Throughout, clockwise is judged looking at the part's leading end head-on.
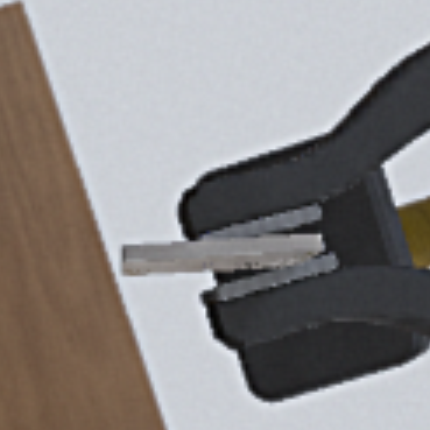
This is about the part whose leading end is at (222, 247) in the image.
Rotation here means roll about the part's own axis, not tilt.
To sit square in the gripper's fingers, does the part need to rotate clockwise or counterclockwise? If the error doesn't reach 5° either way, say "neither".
counterclockwise

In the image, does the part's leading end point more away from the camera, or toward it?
toward
